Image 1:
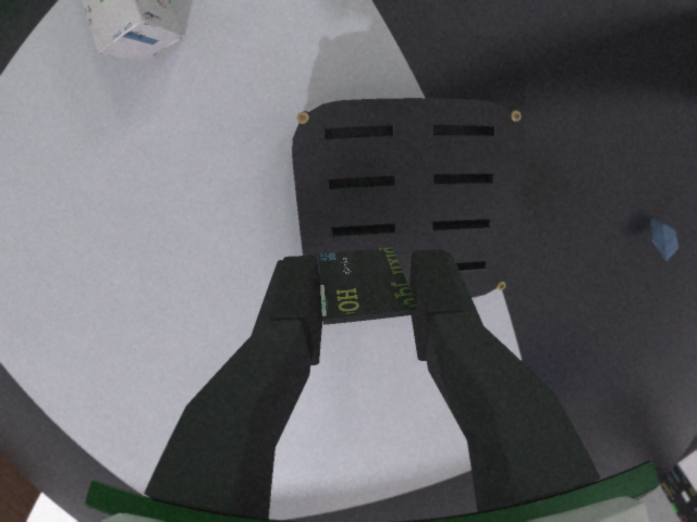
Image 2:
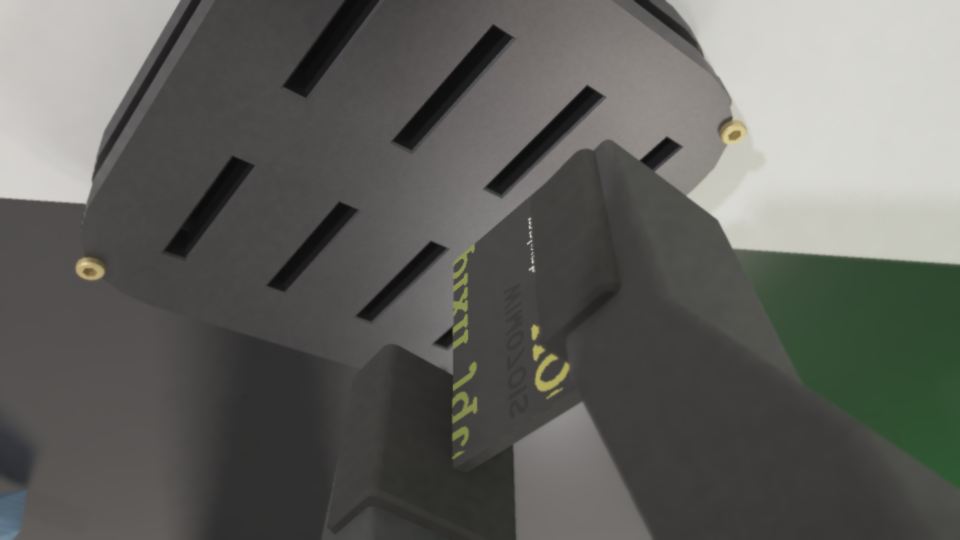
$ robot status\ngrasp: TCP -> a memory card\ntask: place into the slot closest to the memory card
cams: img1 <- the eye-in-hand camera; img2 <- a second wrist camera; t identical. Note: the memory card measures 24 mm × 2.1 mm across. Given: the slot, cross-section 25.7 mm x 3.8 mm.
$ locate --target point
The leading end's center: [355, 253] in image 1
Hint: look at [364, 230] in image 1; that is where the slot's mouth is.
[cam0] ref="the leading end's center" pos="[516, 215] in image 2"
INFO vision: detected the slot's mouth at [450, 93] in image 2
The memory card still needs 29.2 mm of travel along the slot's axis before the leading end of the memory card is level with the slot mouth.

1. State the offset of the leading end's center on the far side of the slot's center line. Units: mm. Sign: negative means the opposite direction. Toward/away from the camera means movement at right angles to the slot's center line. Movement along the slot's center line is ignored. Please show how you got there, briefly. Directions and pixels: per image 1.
Image 1: leading end at [355, 253], slot at [364, 230]
Image 2: leading end at [516, 215], slot at [450, 93]
Let g be the gap along the axis, d the offset away from image 1's camera, and s the offset to the right in image 1
s ≈ -4.2 mm
In image 1 it looks 6.8 mm out along the axis: 0.34 g + 0.94 d + 0.04 s = 6.8
In image 2 it looks 17.1 mm out along the axis: 0.61 g - 0.52 d + 0.59 s = 17.1
Solving: g = 29.4 mm, d = -3.2 mm
So: -3.2
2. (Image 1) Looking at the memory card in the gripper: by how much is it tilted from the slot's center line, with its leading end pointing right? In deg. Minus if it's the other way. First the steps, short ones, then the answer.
Leading end at [355, 253]
30 mm back along its center line: [369, 312]
If it were straight, that would be at [361, 301]
The difference has a component of 6.6 px right
At about 4.0 px/mm, that's 6.6 / 4.0 = 1.6 mm
Its tail end leans asin(1.6 / 30) = 3° that way, so its leading end points left
So: -3
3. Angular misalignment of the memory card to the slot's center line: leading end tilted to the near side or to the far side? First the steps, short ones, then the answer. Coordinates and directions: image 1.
If it were straight, the memory card would be seen about 23° from end-on
It's seen about 31° from end-on
Its tail end leans 31 - 23 = 8° to the far side, so its leading end points to the near side
So: near side
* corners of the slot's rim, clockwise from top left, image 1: [331, 227], [395, 224], [395, 232], [332, 236]
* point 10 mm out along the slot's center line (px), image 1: [365, 239]
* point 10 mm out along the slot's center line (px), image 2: [458, 135]
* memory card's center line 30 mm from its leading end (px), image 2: [528, 411]
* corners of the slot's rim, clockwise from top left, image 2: [493, 27], [512, 39], [411, 152], [392, 142]
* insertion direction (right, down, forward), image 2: [-0.15, -0.75, 0.64]
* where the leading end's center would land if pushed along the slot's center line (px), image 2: [482, 81]
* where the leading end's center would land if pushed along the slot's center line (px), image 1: [352, 224]
